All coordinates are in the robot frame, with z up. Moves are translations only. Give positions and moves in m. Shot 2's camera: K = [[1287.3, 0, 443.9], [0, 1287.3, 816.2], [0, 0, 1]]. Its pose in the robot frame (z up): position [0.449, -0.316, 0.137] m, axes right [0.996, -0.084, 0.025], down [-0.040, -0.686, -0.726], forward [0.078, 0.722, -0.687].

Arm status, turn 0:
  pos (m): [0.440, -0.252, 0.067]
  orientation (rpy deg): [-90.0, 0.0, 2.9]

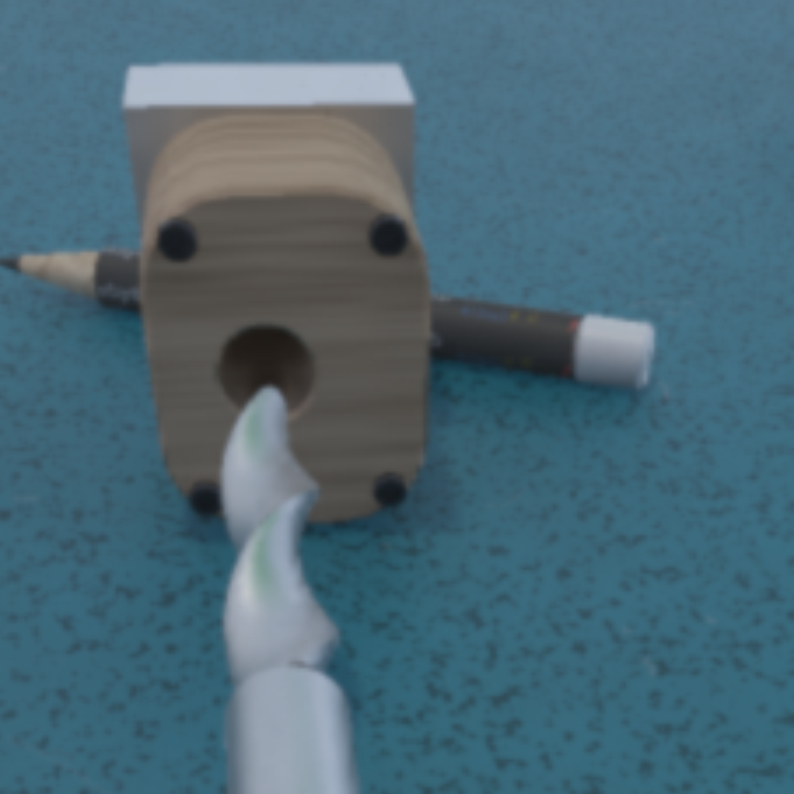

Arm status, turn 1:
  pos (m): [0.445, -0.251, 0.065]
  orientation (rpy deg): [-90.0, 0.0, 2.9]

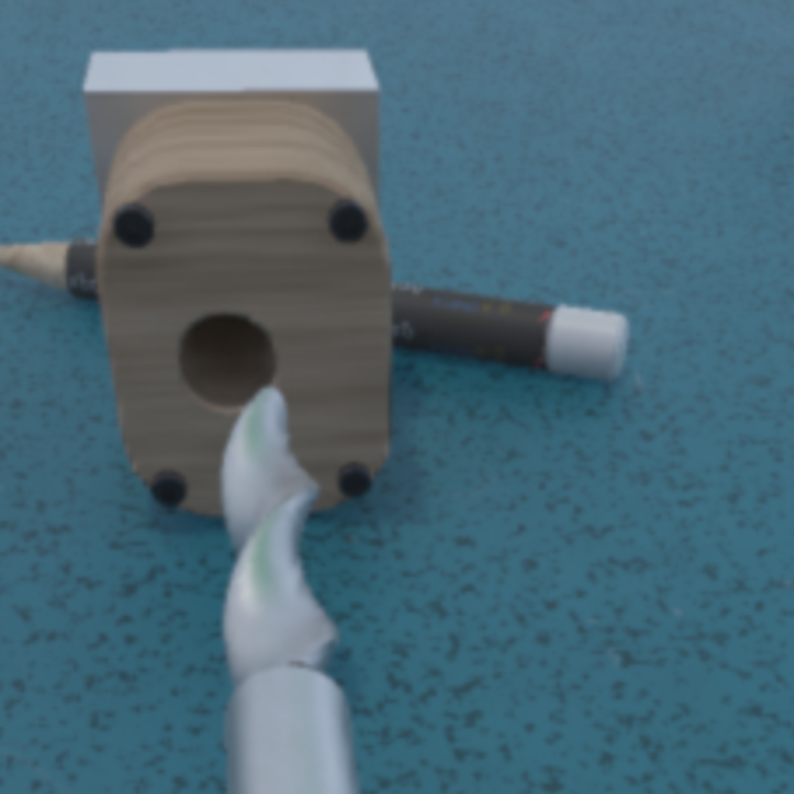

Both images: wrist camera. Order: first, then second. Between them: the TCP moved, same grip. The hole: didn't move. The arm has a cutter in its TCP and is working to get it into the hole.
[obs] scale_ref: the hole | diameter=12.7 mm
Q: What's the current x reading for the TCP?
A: 0.445 m

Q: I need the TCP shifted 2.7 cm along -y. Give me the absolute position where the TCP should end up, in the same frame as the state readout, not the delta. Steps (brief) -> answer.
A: Now at [0.445, -0.251, 0.065]
Move by [0.000, -0.027, 0.000]
x: 0.445 + 0.000 = 0.445
y: -0.251 - 0.027 = -0.278
z: 0.065 + 0.000 = 0.065
=> [0.445, -0.278, 0.065]
